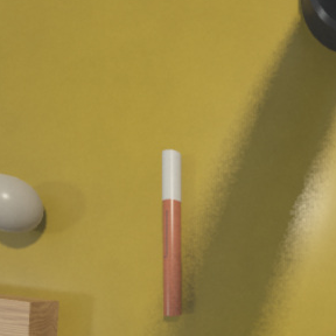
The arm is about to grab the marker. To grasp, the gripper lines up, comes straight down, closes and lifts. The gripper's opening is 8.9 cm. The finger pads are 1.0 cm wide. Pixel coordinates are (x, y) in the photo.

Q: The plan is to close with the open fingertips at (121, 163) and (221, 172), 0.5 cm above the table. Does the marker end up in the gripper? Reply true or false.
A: true
